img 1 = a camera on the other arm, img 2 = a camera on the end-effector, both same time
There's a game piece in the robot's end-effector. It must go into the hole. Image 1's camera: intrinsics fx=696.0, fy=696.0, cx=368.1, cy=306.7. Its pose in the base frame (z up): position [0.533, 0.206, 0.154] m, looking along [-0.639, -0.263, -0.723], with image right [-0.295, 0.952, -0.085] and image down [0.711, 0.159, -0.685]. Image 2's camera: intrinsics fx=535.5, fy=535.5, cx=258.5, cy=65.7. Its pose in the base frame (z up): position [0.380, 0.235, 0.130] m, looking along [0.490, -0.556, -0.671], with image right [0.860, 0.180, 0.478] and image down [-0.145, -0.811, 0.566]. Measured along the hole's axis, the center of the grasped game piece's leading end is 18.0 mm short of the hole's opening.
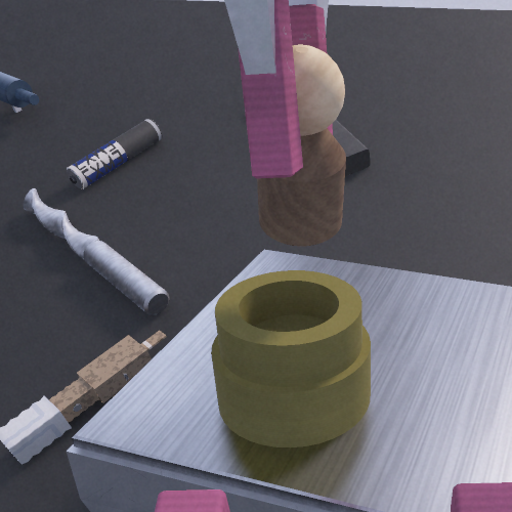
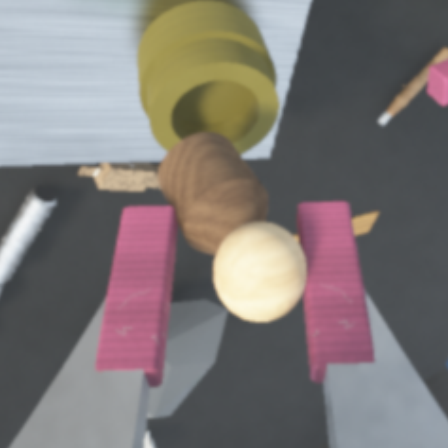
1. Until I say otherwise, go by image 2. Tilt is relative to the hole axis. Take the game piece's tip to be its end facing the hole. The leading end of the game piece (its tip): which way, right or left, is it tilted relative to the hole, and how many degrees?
Left, 15°
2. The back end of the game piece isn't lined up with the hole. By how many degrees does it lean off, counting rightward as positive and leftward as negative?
+15°
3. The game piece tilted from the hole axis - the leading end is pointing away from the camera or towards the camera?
Away
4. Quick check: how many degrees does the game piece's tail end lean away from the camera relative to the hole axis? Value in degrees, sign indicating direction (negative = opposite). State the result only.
-5
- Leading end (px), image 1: [300, 220]
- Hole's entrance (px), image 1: [289, 304]
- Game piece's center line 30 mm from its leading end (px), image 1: [301, 98]
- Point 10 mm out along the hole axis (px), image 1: [286, 265]
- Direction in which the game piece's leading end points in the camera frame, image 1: [-0.08, 0.70, 0.71]
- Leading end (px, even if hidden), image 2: [197, 165]
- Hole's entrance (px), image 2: [216, 115]
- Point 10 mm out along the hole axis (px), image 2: [222, 143]
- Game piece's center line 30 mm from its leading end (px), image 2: [256, 263]
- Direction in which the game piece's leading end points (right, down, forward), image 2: [-0.45, -0.45, 0.78]
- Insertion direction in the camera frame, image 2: [-0.22, -0.58, 0.78]
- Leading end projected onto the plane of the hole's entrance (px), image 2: [188, 113]
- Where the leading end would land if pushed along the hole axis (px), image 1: [304, 290]
